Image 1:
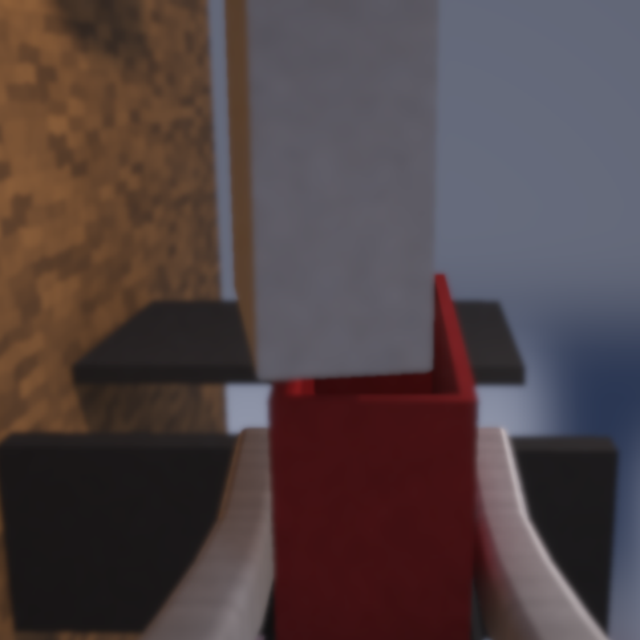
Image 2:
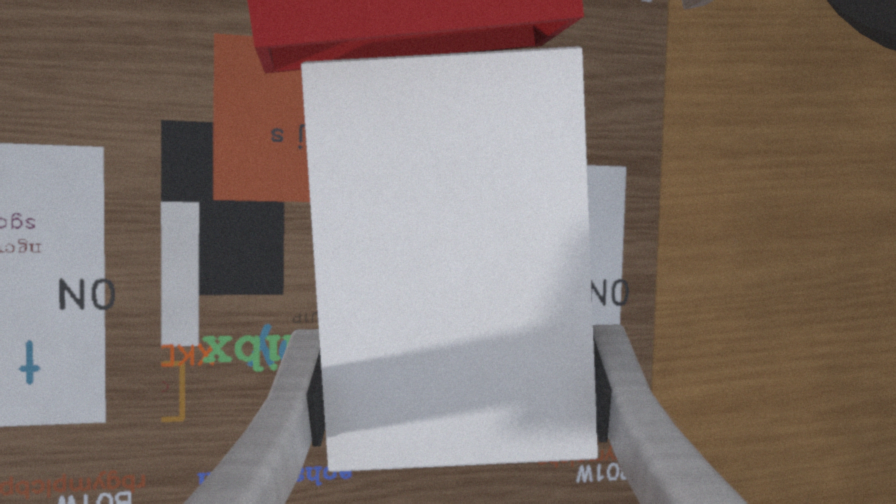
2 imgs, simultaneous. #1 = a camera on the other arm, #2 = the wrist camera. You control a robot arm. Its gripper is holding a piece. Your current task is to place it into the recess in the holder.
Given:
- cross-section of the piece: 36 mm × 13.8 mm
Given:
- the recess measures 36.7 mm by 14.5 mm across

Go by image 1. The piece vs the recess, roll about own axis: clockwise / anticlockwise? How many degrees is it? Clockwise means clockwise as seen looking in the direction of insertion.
anticlockwise, 11°
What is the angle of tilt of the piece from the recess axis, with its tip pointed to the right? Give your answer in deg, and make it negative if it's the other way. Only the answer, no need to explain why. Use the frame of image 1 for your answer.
0
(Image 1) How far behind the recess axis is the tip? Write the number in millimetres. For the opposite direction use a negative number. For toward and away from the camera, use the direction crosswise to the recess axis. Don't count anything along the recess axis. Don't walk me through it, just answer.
-4
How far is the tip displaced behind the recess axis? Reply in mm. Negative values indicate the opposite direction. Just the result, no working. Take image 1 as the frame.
-4
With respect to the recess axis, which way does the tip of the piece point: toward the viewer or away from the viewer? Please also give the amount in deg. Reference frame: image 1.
toward, 4°
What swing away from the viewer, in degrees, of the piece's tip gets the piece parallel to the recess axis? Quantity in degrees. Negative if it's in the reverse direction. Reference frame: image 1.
4
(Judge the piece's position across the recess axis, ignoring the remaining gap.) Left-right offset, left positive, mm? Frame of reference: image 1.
6 mm
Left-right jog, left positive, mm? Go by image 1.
-6 mm
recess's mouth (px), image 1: x=373, y=325
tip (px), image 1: x=316, y=323
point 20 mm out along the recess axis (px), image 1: x=373, y=122
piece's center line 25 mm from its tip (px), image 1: x=312, y=51
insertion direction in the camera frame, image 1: [0.00, 0.95, 0.32]
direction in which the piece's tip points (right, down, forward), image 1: [0.00, 0.97, 0.25]
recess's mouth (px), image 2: x=415, y=46
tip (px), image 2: x=442, y=63
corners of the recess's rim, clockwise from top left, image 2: x=267, y=48, x=569, y=20, x=535, y=45, x=274, y=70
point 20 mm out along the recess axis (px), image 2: x=435, y=200
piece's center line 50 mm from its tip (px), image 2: x=460, y=419
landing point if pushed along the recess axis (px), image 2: x=440, y=52
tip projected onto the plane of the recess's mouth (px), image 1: x=316, y=338
